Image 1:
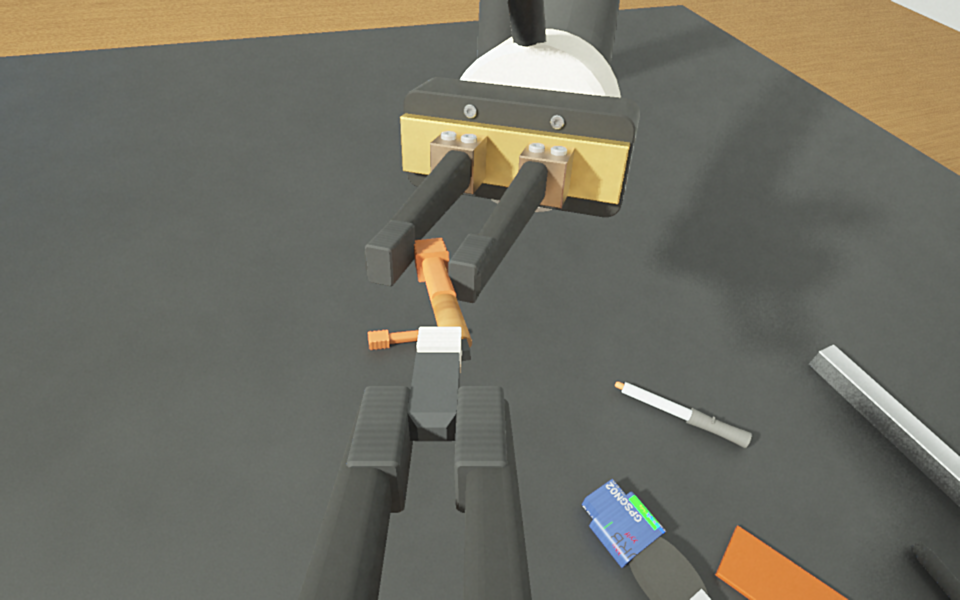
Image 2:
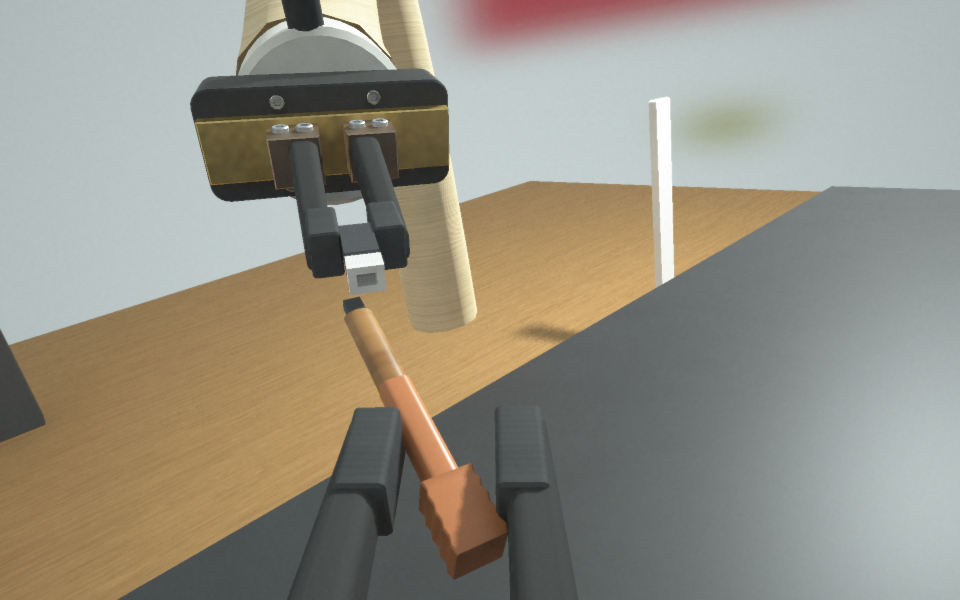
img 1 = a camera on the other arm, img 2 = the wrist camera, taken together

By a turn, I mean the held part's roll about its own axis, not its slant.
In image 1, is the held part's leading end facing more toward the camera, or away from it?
toward
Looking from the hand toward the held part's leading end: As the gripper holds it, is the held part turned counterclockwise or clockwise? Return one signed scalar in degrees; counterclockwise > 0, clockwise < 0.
-8
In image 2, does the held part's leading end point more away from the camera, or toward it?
away
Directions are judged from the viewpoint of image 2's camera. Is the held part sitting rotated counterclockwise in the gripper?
no
